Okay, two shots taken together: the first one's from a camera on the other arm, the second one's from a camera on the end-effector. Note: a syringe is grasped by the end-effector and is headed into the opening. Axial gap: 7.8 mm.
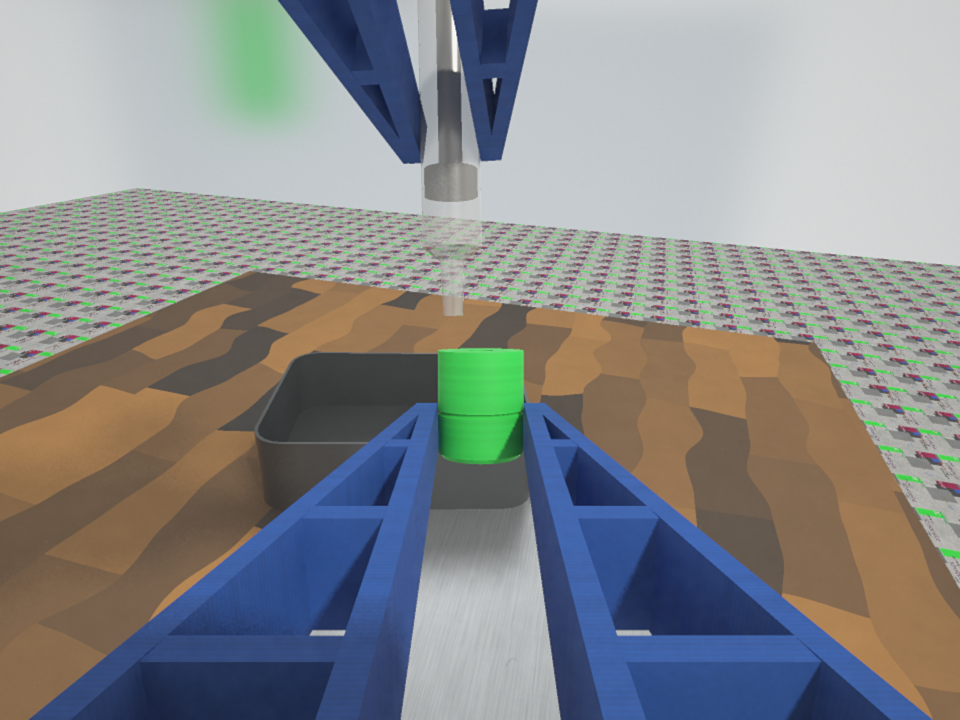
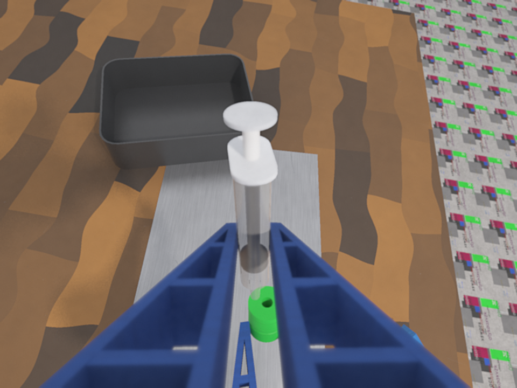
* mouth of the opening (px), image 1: (480, 350)
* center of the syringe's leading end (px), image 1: (453, 315)
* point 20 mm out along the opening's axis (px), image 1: (480, 261)
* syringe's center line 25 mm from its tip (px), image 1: (451, 203)
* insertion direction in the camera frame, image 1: [0.00, 1.00, 0.06]
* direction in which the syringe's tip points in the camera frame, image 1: [0.02, 1.00, 0.06]
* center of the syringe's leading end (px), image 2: (255, 296)
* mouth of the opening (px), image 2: (267, 302)
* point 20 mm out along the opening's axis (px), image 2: (268, 279)
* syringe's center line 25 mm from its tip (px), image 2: (254, 264)
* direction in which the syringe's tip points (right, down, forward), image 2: [0.01, 0.76, 0.65]
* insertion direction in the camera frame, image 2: [-0.01, 0.76, 0.65]
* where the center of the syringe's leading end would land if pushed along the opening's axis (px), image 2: (255, 304)
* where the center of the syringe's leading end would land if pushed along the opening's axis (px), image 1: (453, 350)

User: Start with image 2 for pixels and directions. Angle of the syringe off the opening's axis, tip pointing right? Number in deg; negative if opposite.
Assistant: +1

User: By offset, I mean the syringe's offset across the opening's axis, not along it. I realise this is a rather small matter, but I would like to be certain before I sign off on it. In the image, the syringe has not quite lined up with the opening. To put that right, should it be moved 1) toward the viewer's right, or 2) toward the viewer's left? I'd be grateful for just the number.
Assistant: 1

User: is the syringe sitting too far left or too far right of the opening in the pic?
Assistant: too far left

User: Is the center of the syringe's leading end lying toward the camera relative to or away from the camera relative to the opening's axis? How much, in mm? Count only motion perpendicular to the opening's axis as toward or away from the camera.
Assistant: 1 mm toward

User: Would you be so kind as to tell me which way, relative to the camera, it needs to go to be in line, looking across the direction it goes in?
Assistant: Away from the camera
